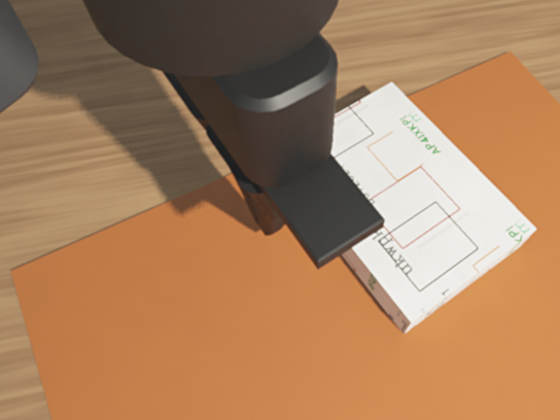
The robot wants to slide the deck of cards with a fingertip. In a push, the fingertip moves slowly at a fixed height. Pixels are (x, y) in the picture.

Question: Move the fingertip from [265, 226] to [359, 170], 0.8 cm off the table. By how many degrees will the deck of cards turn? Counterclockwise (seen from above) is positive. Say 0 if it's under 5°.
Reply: -20

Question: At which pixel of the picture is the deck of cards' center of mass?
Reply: [397, 198]
